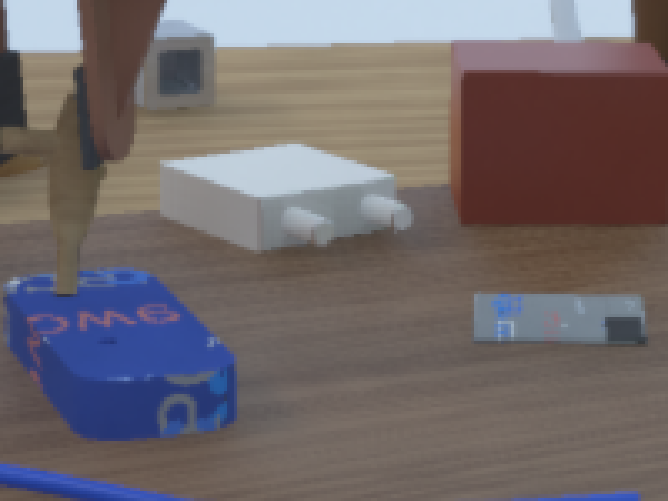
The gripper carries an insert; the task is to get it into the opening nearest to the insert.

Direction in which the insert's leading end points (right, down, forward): [-0.08, 1.00, 0.02]
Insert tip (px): [65, 293]
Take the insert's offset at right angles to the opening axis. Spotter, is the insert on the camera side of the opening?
Yes
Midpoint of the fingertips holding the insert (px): [55, 159]
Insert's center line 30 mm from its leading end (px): [78, 128]
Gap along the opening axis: 2.8 mm
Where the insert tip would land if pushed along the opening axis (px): [66, 308]
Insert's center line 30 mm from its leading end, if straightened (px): [60, 131]
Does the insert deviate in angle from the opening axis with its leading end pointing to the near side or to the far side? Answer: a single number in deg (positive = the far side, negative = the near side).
-13.5
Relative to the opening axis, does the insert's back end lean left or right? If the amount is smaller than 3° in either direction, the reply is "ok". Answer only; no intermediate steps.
Right
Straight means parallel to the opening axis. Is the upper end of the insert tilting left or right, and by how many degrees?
Right, 5.8 degrees
